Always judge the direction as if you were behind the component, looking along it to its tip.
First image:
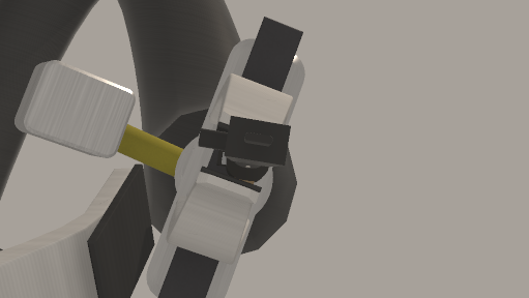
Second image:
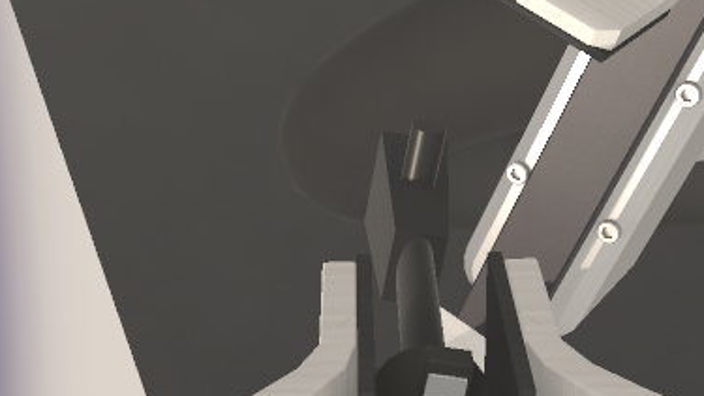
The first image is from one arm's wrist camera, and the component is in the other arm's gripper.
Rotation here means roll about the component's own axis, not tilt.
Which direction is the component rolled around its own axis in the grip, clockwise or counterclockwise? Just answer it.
Clockwise

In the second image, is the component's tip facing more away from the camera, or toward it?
Away

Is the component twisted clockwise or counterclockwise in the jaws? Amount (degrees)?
Clockwise, 11 degrees
